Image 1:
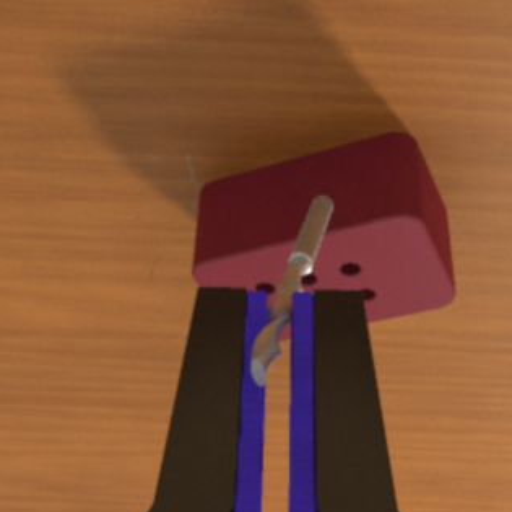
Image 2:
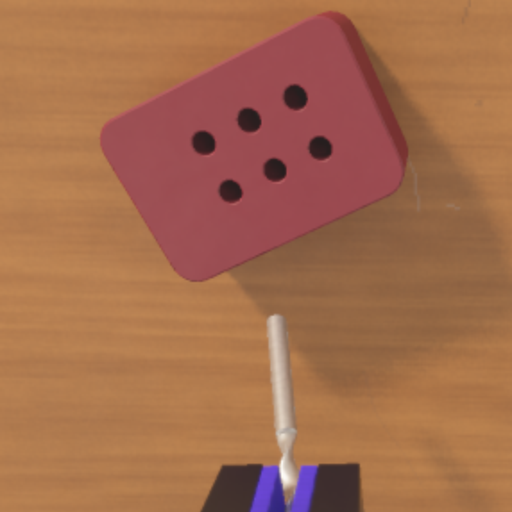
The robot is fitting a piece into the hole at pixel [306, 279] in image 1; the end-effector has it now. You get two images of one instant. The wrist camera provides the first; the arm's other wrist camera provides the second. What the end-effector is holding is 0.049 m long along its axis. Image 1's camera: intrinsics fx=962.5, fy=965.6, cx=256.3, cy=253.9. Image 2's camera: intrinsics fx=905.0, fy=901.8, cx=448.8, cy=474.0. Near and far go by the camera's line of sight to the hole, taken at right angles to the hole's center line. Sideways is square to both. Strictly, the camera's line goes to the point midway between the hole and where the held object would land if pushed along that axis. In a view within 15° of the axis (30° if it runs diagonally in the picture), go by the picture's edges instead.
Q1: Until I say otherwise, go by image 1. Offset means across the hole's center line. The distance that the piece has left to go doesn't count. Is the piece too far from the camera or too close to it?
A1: Too close to the camera, by 22.0 mm.

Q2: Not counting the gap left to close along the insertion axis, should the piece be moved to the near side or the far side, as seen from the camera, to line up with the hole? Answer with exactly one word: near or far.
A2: far

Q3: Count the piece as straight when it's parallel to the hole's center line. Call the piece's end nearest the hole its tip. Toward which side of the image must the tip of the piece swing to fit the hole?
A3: Left

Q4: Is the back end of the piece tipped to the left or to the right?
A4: left

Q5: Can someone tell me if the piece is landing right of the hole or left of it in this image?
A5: It's landing right of it.

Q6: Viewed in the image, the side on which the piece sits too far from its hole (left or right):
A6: Right

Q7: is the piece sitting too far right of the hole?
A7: yes

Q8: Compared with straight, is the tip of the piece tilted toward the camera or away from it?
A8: The tip is tilted 29° away from the camera.

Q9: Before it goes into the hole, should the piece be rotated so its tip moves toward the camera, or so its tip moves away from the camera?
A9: It should be rotated so its tip moves toward the camera.
